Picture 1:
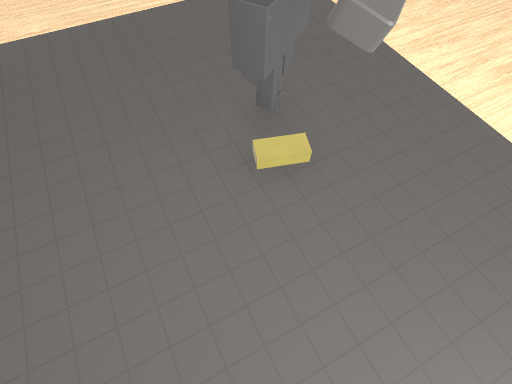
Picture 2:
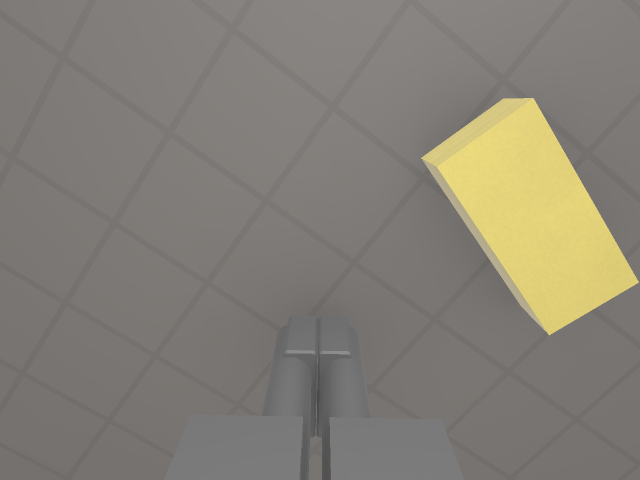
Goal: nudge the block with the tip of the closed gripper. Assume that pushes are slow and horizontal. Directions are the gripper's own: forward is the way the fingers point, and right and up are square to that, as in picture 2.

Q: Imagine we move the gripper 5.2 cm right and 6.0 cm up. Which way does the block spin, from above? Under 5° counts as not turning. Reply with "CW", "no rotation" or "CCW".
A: CW

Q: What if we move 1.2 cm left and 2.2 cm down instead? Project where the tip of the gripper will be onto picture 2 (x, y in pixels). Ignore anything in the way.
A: (275, 421)

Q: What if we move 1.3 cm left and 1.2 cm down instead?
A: (269, 391)

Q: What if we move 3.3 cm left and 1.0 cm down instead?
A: (199, 383)
